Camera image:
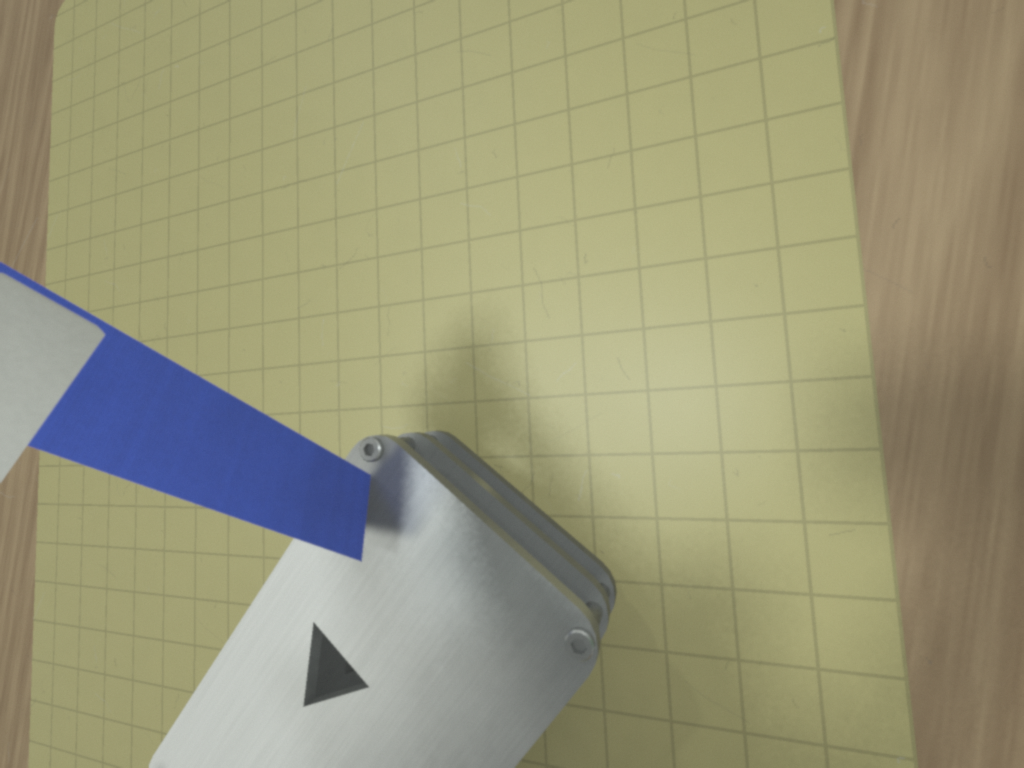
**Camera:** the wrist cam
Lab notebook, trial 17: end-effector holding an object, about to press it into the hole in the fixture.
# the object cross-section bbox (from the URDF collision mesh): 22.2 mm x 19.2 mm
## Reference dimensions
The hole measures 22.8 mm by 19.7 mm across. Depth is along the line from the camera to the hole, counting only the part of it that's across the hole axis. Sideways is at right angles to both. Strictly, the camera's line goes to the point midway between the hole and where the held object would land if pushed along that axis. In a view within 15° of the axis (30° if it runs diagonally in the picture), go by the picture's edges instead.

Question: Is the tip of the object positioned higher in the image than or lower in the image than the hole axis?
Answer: higher
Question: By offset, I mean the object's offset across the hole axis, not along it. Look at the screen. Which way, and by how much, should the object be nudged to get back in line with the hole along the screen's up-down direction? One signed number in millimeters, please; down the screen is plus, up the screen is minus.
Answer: +30.2 mm
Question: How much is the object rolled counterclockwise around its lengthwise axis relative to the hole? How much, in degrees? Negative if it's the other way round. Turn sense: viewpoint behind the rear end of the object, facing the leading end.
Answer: -36
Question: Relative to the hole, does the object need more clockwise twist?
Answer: No.
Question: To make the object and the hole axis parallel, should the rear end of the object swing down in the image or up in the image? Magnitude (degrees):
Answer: down, 28 degrees
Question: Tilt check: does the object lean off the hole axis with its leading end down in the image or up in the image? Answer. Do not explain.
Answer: down
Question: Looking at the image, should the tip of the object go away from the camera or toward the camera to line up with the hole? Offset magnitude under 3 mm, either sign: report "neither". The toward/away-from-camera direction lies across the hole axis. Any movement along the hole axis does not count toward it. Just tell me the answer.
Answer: away
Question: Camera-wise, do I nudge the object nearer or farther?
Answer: farther
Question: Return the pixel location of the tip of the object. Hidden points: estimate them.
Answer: [349, 523]
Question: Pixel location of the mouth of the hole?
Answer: [327, 671]
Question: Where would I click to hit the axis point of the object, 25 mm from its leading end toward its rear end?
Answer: [269, 488]
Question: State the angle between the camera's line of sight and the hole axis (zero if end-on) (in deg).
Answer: 47 degrees
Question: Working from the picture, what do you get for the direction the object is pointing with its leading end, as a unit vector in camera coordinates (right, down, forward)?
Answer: [0.41, 0.52, 0.75]
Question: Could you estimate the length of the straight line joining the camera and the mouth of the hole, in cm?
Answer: 15.2 cm
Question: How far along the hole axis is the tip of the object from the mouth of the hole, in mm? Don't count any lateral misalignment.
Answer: 4.6 mm
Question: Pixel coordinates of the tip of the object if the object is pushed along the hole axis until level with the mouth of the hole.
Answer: [360, 519]
